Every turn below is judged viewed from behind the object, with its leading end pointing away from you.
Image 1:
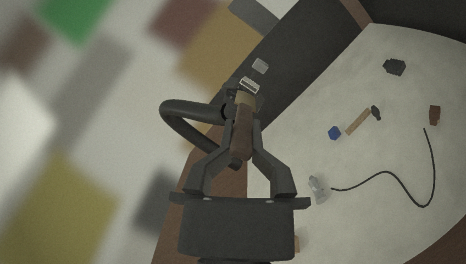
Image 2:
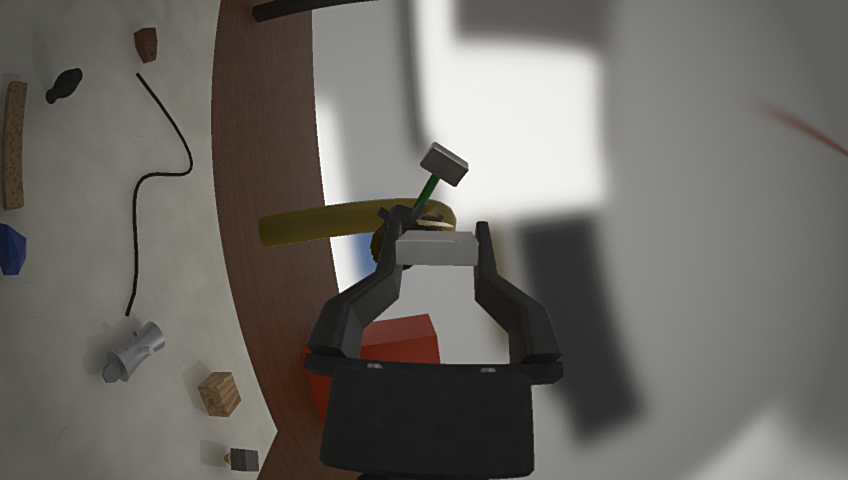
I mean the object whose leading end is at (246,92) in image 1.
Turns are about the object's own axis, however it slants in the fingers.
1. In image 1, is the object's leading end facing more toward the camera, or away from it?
Away
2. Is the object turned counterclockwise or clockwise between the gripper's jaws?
Clockwise
